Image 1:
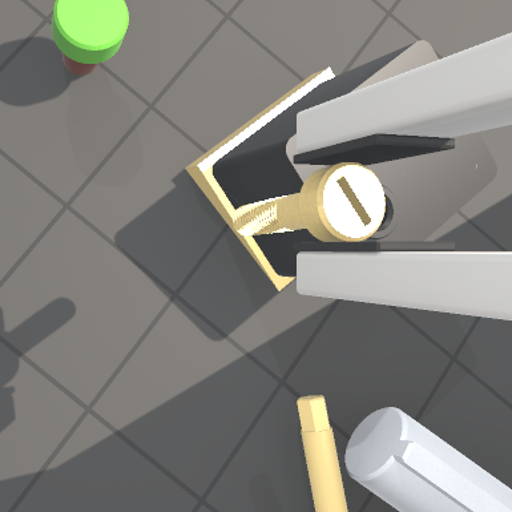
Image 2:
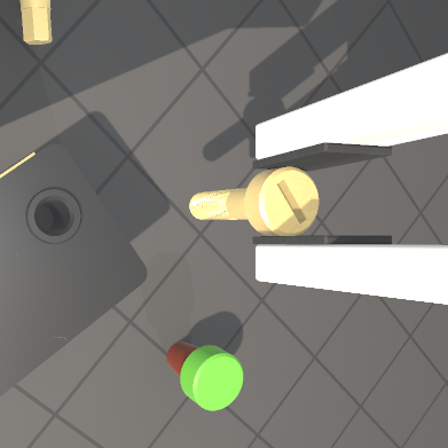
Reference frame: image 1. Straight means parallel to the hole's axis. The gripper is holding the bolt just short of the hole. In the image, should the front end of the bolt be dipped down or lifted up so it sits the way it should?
up
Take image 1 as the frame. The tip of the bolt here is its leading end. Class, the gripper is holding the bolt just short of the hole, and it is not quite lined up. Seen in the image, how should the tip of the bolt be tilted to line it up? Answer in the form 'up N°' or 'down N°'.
up 3°
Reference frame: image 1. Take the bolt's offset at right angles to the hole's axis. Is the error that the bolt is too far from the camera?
No
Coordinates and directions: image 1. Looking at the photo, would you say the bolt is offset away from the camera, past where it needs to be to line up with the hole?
No
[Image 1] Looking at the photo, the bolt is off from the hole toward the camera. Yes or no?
Yes
